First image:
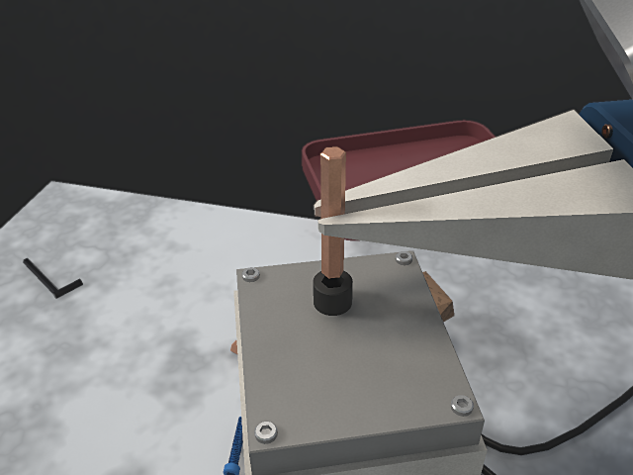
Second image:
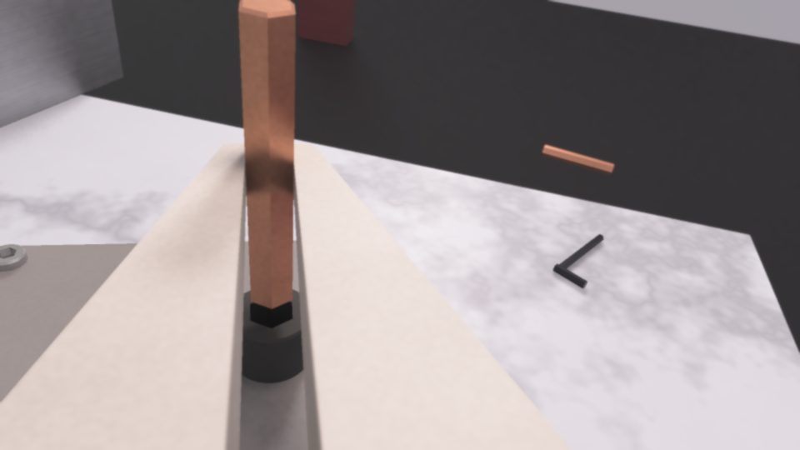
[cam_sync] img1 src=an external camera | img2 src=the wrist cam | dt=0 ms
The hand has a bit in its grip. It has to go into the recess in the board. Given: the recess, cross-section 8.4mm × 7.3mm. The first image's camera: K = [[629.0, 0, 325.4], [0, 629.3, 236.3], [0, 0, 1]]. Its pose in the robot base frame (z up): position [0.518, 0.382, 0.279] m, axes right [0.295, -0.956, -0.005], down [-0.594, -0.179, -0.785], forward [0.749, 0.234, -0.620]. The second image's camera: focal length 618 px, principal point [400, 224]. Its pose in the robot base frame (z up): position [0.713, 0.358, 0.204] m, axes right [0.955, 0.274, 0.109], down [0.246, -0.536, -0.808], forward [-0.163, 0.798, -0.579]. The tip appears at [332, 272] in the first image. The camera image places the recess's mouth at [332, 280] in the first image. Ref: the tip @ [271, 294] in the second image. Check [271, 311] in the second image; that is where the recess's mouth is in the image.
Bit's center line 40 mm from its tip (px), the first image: [333, 177]
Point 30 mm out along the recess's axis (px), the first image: [333, 212]
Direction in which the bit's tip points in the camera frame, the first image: [0.00, 0.78, 0.62]
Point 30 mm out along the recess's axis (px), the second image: [268, 162]
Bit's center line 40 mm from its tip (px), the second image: [268, 72]
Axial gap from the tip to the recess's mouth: 3.8 mm
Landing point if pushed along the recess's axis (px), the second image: [272, 311]
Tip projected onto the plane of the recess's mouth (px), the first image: [332, 280]
